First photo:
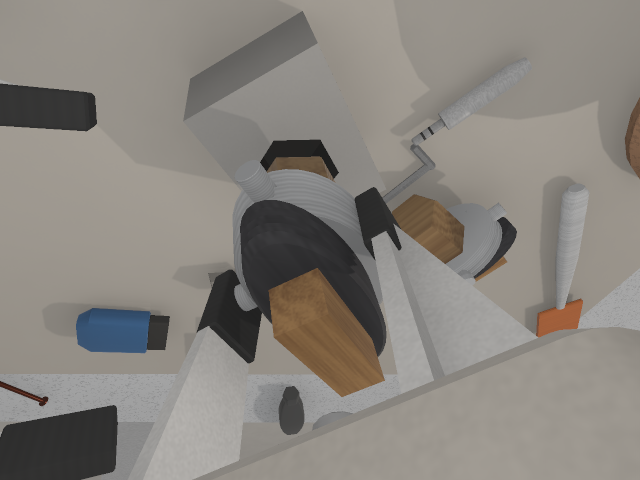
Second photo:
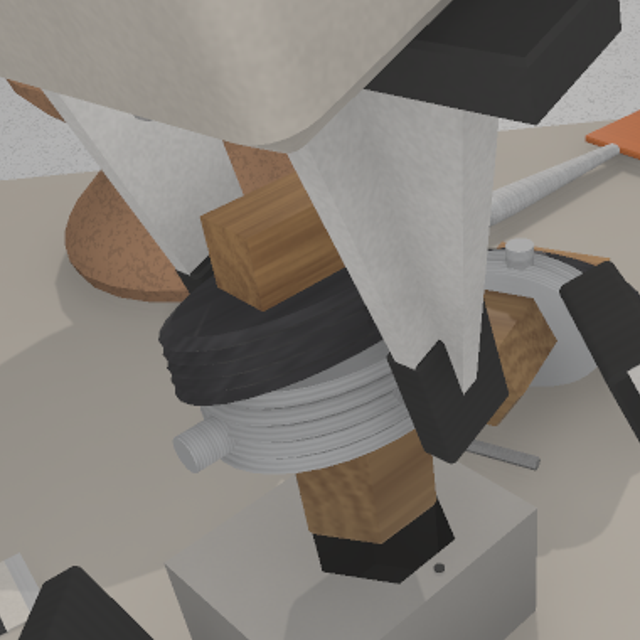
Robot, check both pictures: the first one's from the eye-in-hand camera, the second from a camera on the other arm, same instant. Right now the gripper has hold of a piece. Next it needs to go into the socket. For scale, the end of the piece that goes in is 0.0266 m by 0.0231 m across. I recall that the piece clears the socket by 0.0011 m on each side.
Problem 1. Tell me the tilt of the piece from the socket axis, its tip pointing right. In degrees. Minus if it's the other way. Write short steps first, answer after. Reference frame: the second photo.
Tip at (366, 496)
50 mm back along its center line: (325, 248)
If it were straight, that would be at (329, 249)
The difference has a component of 3.7 px left
At about 6.82 px/mm, that's 3.7 / 6.82 = 0.5 mm
Its rear end leans asin(0.5 / 50) = 1° that way, so its tip points right
=> 1
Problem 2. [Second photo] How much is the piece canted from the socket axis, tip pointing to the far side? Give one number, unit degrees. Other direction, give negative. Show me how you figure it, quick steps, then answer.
If it were straight, the piece would be seen about 47° from end-on
It's seen about 47° from end-on
Its rear end leans 47 - 47 = 0°
=> 0
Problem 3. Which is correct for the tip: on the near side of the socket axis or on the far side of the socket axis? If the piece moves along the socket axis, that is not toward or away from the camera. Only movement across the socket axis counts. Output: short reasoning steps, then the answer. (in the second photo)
The second photo: tip at (366, 496), socket at (380, 528)
The first photo: tip at (296, 187), socket at (296, 174)
Let g be the gap along the axis, d the offset away from the second photo's camera, and s the offset to the right in the second photo
s ≈ -1.7 mm
In the second photo it looks 6.1 mm out along the axis: 0.7 g + 0.71 d = 6.1
In the first photo it looks -0.8 mm across the axis (right is positive): 0.94 d - 0.33 s = -0.8
Solving: g = 10.2 mm, d = -1.4 mm
=> near side
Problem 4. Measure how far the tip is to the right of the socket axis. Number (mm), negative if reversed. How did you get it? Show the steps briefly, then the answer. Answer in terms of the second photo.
Tip at (366, 496), socket at (380, 528)
Gap along the axis ≈ 10.1 mm
Pushed straight in, it lands at (371, 534)
Its miss has a component of 9.1 px left
Scale that way ≈ 5.29 px/mm
Offset = 9.1 / 5.29 = 1.7 mm
=> -1.7
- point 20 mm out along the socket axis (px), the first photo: (304, 212)
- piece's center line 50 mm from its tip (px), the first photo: (326, 320)
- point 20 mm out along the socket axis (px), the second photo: (368, 448)
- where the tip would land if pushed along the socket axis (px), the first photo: (292, 169)
